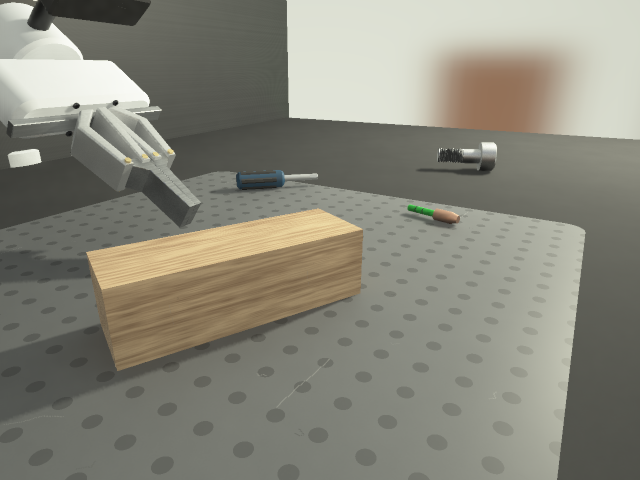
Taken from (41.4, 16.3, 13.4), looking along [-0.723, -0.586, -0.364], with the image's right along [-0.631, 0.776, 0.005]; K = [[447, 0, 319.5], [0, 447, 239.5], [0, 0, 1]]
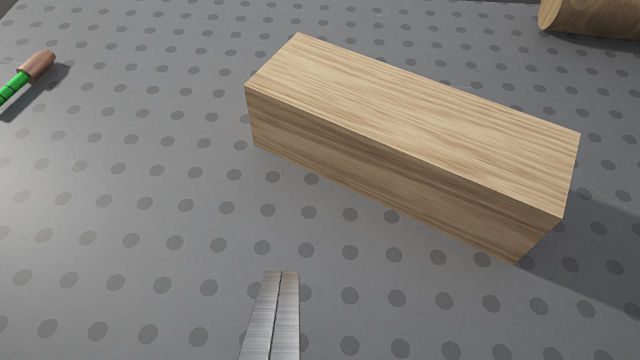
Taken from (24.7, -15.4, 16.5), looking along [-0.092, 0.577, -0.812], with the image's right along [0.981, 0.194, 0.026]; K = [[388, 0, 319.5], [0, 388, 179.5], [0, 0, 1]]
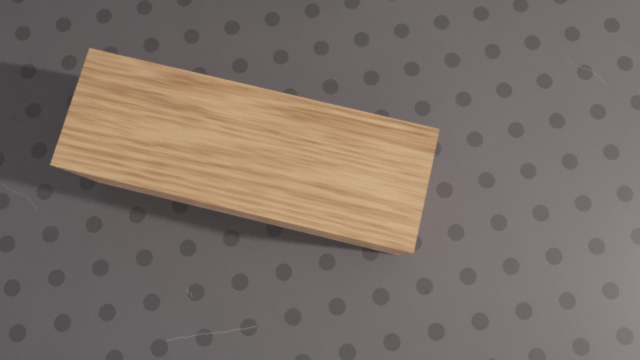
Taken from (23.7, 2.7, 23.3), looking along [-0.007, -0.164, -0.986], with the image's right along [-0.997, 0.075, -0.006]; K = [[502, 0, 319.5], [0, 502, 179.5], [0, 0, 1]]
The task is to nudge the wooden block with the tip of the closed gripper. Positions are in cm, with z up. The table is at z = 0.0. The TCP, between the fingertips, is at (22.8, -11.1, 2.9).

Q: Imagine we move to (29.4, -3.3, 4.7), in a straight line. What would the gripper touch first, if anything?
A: The wooden block

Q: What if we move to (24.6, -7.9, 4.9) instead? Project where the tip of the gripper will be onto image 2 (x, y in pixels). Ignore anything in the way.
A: (350, 202)

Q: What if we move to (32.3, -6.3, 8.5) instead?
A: (634, 135)

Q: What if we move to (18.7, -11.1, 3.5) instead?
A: (165, 268)

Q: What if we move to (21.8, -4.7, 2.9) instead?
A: (295, 156)

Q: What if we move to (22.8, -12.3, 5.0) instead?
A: (268, 312)

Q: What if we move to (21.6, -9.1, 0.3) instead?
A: (269, 268)
